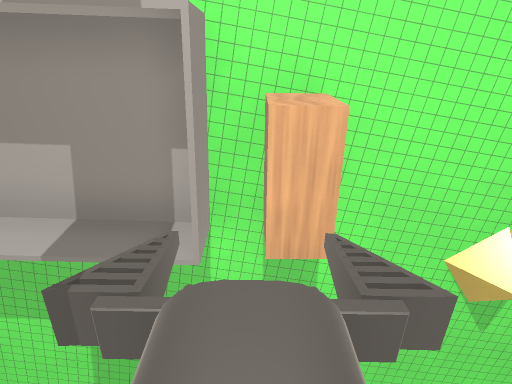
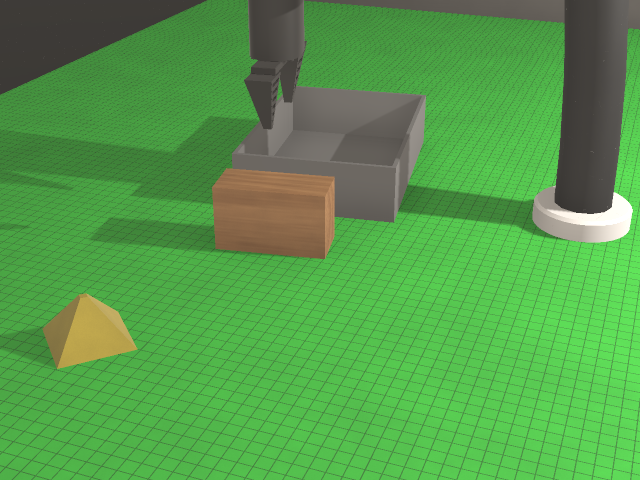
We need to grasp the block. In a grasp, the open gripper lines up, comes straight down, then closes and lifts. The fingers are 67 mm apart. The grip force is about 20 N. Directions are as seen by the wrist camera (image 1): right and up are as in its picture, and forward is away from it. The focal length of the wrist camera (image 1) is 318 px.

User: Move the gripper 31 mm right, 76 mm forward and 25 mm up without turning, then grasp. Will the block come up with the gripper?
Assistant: Yes
